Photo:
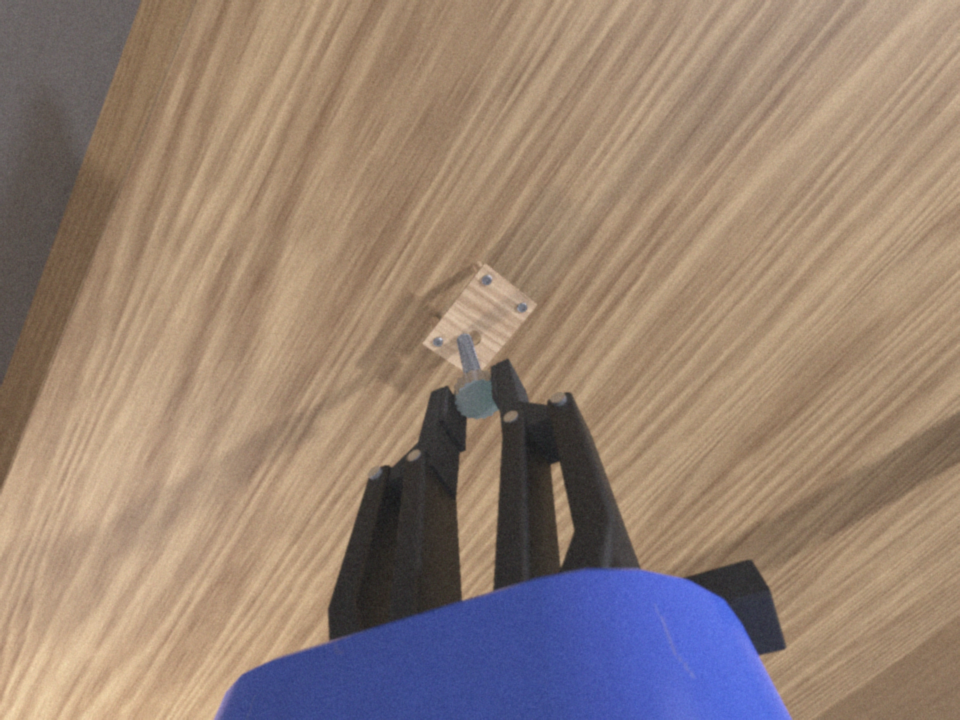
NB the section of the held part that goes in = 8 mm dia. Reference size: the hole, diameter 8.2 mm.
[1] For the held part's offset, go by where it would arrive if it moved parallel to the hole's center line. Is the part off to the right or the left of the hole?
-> It's off to the left.
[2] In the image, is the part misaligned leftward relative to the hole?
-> Yes
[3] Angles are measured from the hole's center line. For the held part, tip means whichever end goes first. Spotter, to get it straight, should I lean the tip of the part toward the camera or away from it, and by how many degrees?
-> Away from the camera, 5°
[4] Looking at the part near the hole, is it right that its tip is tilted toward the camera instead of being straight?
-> Yes
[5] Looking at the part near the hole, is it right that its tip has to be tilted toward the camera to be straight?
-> No
